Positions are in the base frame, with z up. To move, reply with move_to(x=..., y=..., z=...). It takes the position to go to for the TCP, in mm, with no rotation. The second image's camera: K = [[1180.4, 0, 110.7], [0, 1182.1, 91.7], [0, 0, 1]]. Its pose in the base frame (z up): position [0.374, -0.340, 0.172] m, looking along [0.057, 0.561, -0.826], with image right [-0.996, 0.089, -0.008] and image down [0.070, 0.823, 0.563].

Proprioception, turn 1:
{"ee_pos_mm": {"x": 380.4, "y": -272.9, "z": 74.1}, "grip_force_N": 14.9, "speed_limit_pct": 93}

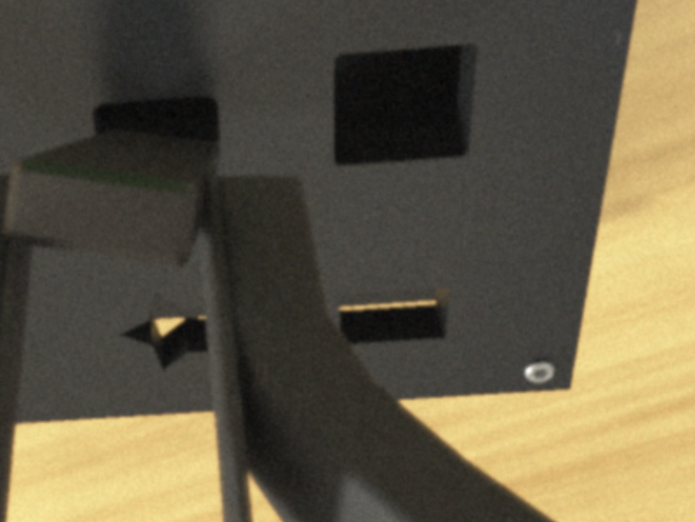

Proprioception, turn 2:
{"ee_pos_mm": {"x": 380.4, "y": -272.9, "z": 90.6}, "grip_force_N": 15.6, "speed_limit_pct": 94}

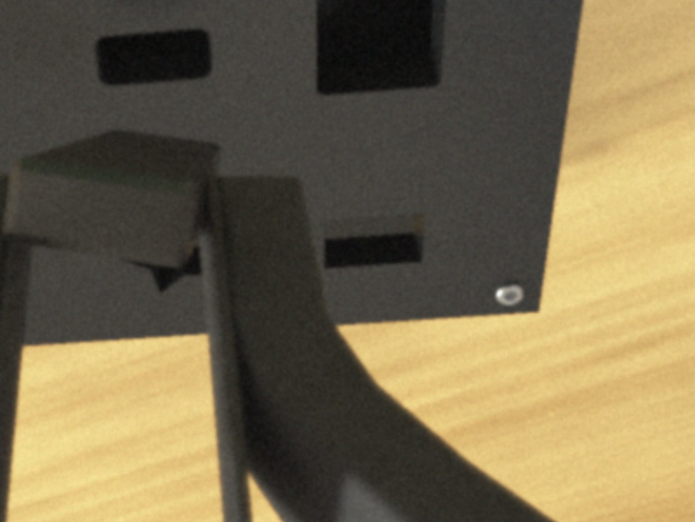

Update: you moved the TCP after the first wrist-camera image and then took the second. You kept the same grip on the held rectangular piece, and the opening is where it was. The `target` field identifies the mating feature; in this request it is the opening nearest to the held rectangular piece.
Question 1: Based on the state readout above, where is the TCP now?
{"x": 380.4, "y": -272.9, "z": 90.6}
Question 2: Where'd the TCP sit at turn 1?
{"x": 380.4, "y": -272.9, "z": 74.1}
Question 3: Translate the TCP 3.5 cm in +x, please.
move_to(x=415.4, y=-272.9, z=90.6)
